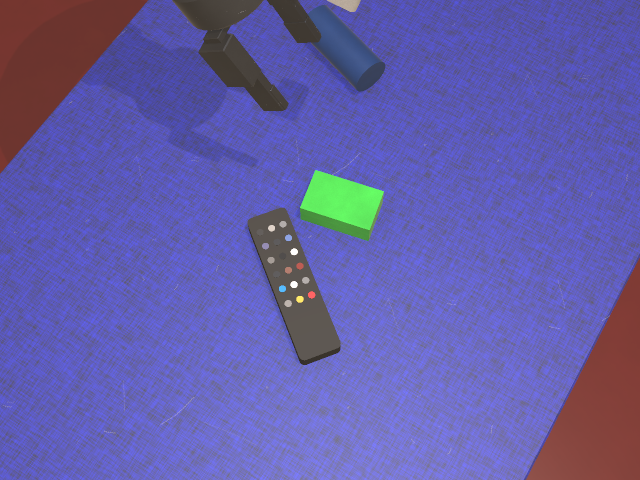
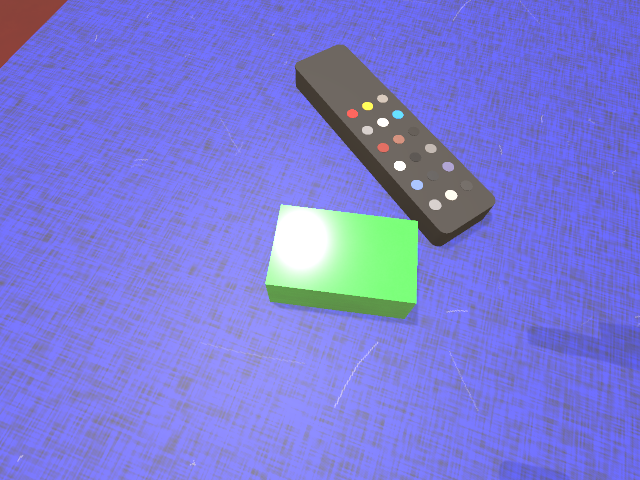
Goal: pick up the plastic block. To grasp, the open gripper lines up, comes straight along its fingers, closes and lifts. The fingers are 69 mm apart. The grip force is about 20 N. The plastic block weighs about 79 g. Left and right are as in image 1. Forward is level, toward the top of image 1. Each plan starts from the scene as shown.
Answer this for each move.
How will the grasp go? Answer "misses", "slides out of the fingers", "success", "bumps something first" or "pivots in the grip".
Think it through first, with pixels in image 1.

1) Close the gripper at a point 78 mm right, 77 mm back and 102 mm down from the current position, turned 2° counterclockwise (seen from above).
Open fingertips: (365, 230) and (388, 170)
Their height above the table: 48 mm
Way in: clear.
Between the pads: nothing. They close 18 mm short of it.
Answer: misses

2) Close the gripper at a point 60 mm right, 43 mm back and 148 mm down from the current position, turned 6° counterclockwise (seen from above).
Open fingertips: (347, 219) and (365, 161)
Their height above the table: 3 mm
Way in: a finger hits the plastic block at (320, 203).
Answer: bumps something first

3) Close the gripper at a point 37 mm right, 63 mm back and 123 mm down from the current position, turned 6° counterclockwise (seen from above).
Open fingertips: (324, 227) and (343, 167)
Their height above the table: 28 mm
Way in: clear.
The fingers overlap it by 5 mm from their tips.
Width at the pads: 45 mm
Once gripped, the pads press on it about 5° from head-on.
Weight: about 79 g
Center of mass: (341, 205)
The pads can hold that.
Answer: success

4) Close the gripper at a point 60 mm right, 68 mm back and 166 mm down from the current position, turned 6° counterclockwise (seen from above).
Open fingertips: (347, 249) and (364, 190)
Their height above the table: -15 mm
Way in: a finger hits the table at (324, 243).
Answer: bumps something first

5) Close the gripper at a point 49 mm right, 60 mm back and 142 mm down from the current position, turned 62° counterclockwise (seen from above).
Open fingertips: (323, 179) and (368, 226)
Their height above the table: 9 mm
Way in: a finger hits the plastic block at (312, 179).
Answer: bumps something first
